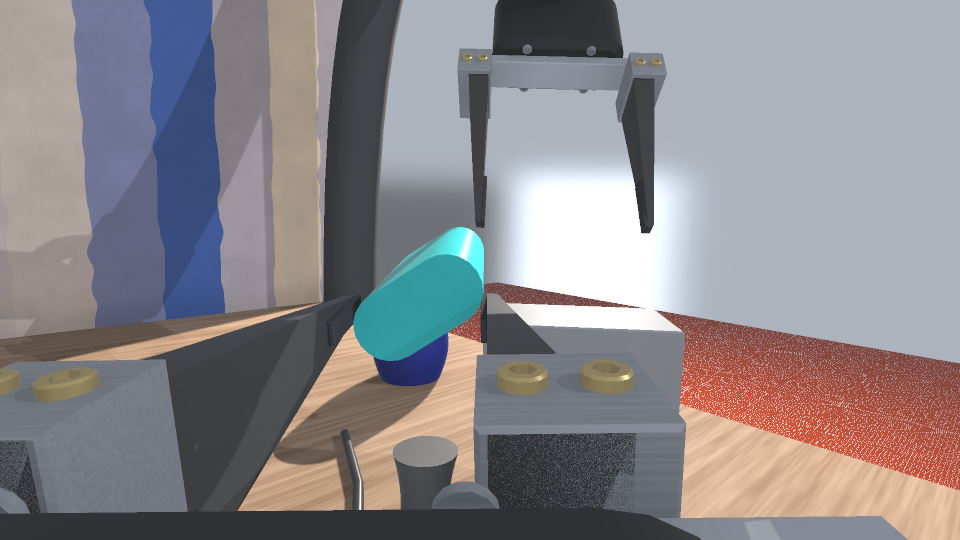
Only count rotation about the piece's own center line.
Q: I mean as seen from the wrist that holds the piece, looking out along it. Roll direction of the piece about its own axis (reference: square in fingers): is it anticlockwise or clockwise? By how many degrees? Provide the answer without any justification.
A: 32° anticlockwise
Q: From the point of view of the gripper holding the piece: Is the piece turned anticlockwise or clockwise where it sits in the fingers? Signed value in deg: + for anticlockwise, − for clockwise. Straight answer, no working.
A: +32
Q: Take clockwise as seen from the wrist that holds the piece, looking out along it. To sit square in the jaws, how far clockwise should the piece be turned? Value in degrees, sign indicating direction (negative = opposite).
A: +32
